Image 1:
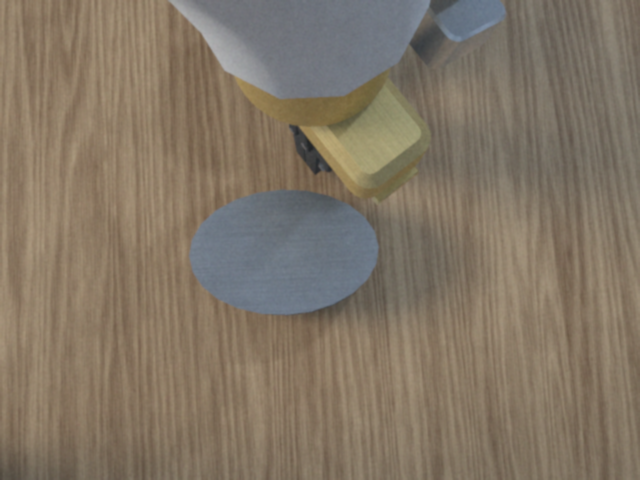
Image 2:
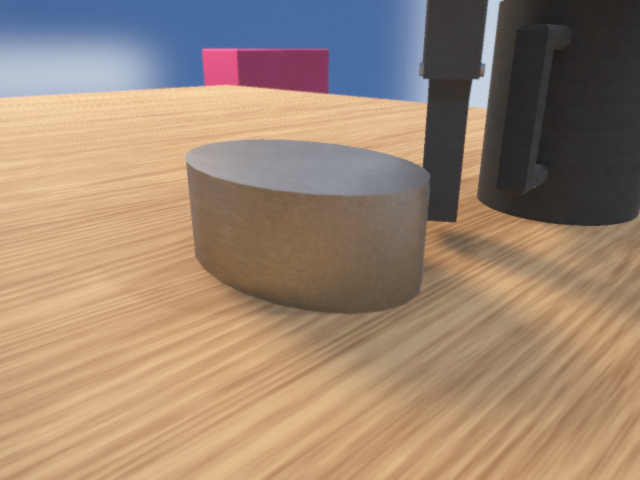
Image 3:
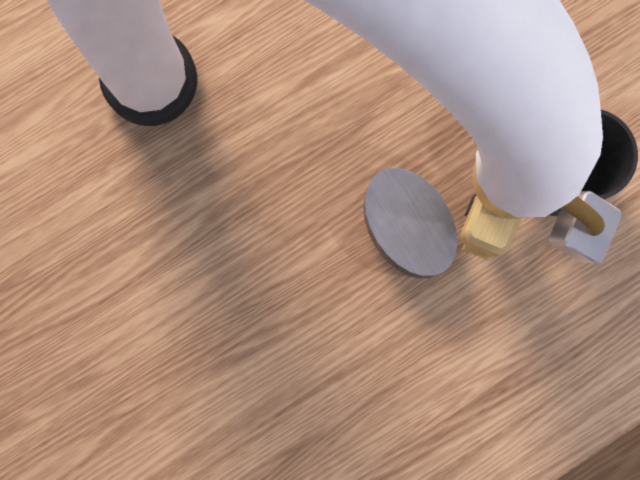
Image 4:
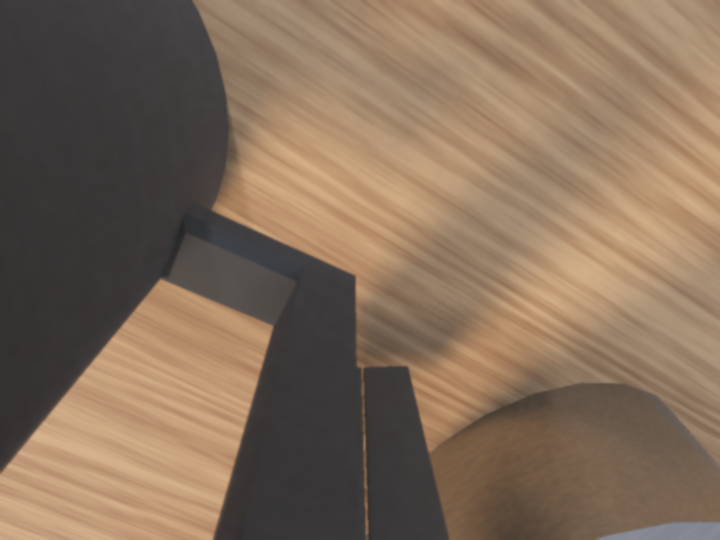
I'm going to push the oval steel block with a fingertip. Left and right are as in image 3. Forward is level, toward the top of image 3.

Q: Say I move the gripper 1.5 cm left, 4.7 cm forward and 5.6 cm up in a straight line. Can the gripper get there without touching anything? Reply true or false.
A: true
